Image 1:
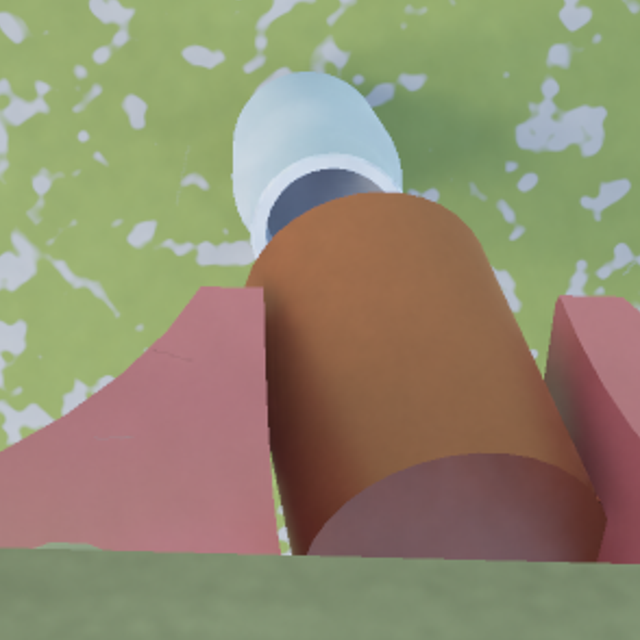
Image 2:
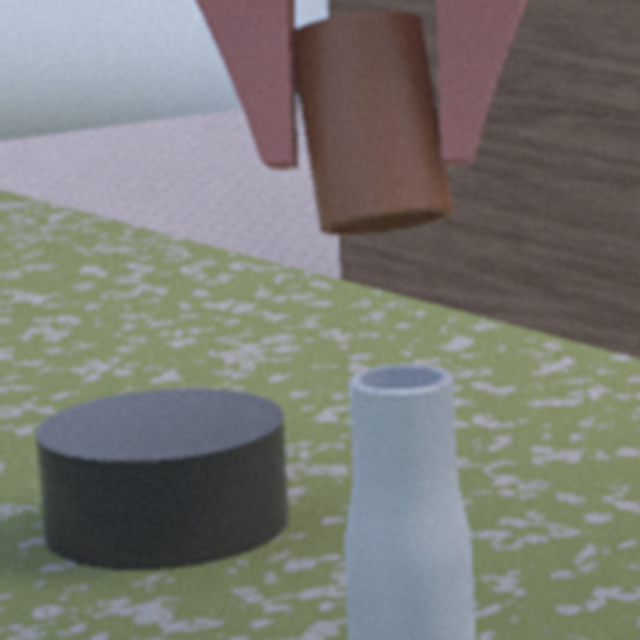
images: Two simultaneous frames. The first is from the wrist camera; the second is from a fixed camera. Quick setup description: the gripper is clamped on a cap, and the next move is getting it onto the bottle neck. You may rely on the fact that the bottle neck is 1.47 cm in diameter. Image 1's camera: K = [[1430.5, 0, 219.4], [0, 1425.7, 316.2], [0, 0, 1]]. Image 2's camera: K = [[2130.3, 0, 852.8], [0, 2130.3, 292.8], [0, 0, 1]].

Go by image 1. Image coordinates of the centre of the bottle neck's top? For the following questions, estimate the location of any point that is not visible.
(332,233)
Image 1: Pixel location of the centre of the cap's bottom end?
(365,295)
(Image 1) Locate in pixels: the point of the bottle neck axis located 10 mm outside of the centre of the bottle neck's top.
(339,259)
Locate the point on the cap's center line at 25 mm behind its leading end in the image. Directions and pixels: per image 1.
(442,531)
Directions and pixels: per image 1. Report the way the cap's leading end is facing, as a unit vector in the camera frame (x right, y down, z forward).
[-0.11, -0.59, 0.80]
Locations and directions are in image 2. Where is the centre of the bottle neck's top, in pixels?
(401,377)
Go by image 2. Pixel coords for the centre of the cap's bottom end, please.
(387,223)
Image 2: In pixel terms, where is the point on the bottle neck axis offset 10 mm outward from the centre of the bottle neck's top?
(398,310)
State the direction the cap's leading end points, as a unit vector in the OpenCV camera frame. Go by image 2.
[0.17, 0.98, -0.08]
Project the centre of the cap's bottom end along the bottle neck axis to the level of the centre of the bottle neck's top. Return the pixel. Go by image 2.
(393,378)
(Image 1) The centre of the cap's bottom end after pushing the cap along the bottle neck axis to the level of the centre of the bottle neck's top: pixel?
(343,230)
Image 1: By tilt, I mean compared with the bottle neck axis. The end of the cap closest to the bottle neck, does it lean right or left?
It leans left.
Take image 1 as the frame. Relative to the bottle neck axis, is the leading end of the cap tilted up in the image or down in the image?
up
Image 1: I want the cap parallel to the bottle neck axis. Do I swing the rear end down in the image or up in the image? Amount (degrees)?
up, 20.4°
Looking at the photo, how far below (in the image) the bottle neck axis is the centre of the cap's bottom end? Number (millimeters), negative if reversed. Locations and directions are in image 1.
0
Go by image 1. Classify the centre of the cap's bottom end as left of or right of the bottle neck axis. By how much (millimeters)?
right, 1 mm
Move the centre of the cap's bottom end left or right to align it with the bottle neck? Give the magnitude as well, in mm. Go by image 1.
left, 1 mm
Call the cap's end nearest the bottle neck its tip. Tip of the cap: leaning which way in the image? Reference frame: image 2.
Right
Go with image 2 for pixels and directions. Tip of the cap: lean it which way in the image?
Left
